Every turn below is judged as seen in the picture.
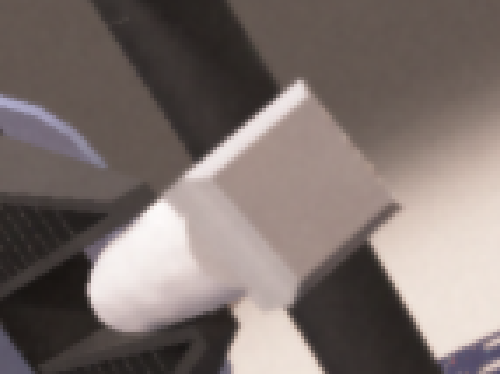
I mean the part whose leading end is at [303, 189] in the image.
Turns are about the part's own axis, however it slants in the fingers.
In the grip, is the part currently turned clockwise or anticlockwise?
Anticlockwise
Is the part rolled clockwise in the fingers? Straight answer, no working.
No
